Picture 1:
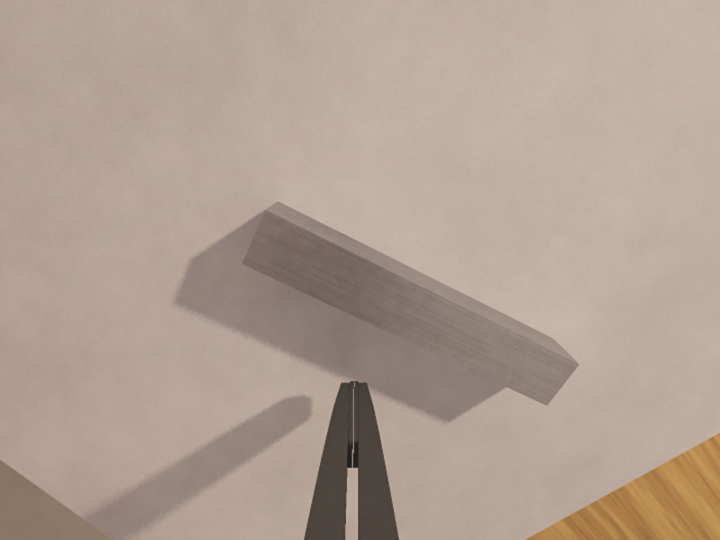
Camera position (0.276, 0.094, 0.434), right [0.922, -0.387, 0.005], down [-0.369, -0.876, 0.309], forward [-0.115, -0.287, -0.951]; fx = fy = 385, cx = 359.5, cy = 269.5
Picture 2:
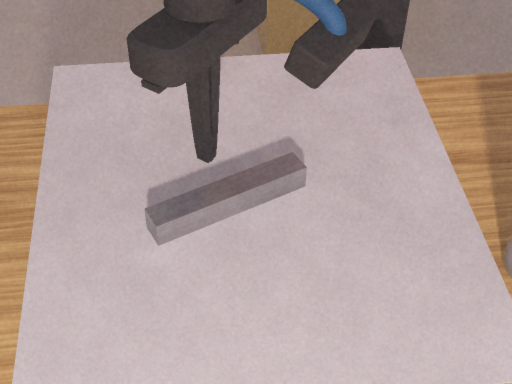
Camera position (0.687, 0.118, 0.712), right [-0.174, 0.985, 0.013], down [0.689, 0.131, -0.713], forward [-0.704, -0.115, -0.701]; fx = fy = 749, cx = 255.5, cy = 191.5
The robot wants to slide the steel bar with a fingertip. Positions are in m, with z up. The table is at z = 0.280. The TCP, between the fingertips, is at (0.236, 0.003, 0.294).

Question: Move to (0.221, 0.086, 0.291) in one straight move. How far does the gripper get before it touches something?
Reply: About 0.054 m
